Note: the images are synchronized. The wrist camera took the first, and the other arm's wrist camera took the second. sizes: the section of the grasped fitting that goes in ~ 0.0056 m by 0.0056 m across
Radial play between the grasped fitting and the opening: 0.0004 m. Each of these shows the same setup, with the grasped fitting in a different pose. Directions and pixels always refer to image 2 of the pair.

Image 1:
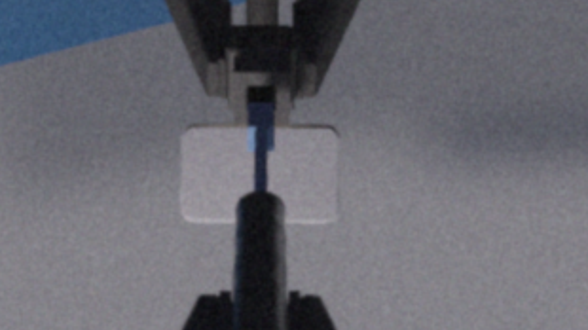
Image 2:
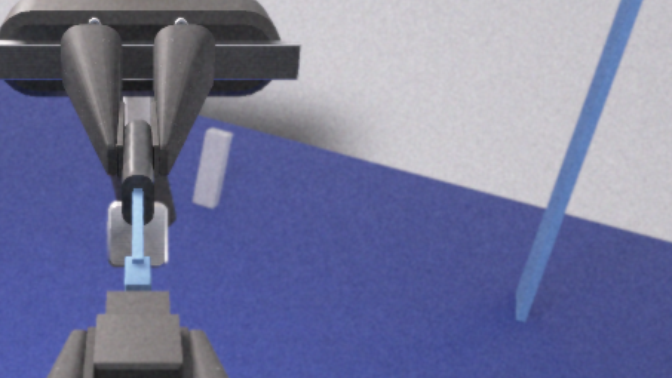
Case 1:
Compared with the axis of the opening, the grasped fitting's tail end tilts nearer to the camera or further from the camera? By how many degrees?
0.0°
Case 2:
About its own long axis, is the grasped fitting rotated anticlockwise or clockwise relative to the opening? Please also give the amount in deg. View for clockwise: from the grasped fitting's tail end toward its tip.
0.0°
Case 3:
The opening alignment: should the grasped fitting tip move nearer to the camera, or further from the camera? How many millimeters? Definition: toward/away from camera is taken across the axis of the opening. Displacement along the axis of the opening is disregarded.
0 mm
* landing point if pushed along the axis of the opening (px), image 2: (137, 316)

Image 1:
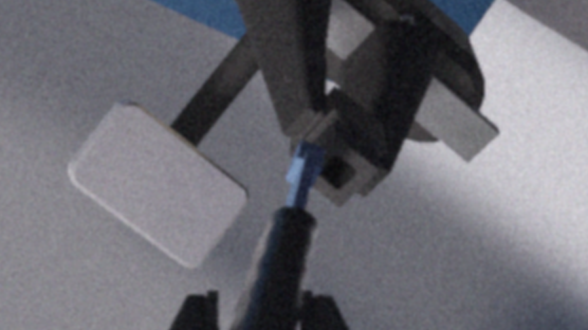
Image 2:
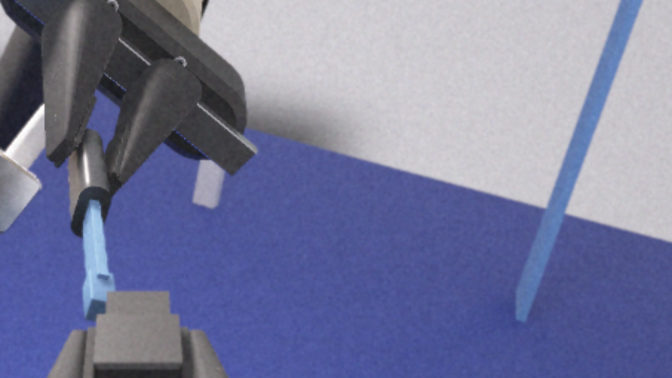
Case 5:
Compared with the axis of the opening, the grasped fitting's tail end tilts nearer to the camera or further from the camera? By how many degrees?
further, 0.8°
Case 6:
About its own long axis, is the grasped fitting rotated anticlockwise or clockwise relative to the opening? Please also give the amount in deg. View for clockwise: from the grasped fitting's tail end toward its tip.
anticlockwise, 17.0°
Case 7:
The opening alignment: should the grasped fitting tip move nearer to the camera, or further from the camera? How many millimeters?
0 mm
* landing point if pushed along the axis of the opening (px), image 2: (100, 313)

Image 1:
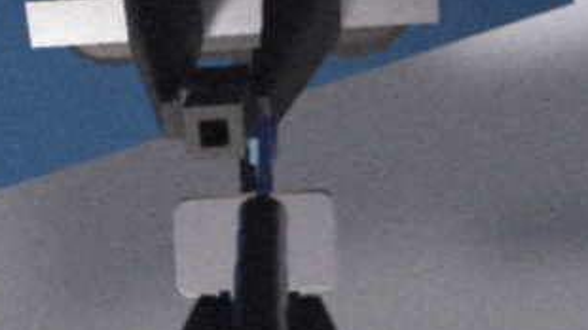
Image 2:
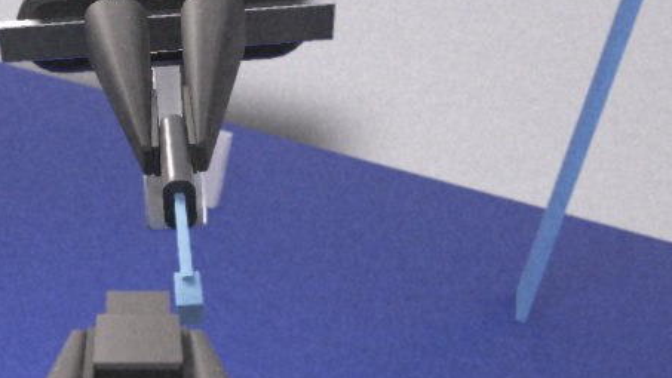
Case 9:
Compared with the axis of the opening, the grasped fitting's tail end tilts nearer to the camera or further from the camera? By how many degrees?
nearer, 3.8°
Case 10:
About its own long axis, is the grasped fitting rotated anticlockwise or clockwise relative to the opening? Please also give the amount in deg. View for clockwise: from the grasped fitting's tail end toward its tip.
clockwise, 4.4°
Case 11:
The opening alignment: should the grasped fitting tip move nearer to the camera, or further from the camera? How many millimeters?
nearer, 2 mm
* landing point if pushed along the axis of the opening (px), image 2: (191, 322)
